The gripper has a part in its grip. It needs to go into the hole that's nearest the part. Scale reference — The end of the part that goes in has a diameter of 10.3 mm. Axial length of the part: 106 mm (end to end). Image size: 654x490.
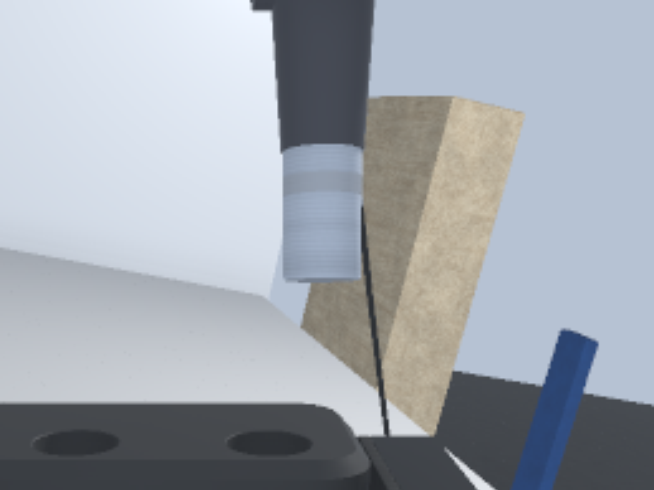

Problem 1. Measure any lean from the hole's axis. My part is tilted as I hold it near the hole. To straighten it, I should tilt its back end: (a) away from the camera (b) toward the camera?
b
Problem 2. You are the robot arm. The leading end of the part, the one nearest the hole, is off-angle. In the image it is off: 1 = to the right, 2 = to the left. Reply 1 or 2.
1
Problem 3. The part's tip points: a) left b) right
b
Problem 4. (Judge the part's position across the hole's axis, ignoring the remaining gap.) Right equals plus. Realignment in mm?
-6.4 mm
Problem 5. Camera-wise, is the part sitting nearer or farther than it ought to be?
farther
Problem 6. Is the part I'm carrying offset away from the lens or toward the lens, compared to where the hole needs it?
It's offset away from the lens.
